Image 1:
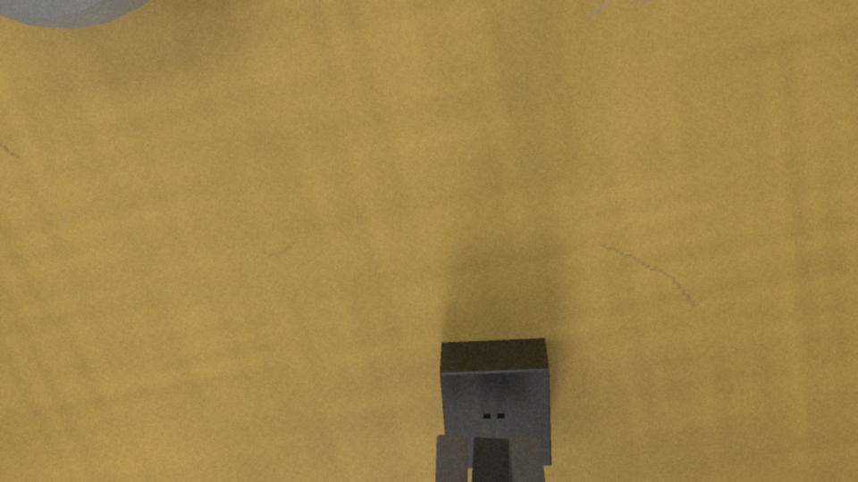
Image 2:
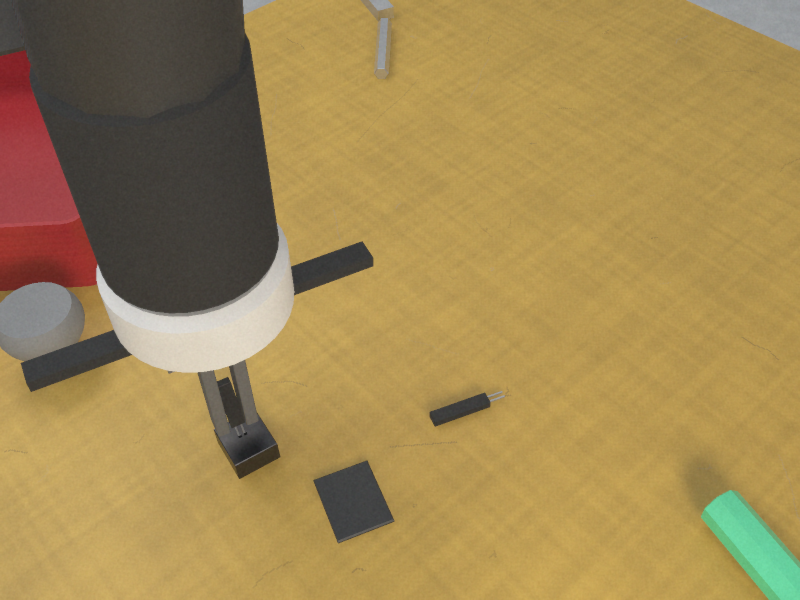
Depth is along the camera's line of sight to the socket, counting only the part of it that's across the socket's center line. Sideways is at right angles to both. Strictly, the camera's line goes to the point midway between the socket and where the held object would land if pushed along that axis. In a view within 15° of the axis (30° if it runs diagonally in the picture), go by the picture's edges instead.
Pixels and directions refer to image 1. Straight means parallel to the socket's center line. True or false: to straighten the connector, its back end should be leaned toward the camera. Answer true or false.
false

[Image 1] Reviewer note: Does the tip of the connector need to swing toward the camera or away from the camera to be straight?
The tip needs to swing 3° toward the camera.

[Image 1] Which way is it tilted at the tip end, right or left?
right

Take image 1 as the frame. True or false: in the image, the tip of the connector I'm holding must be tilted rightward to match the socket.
False
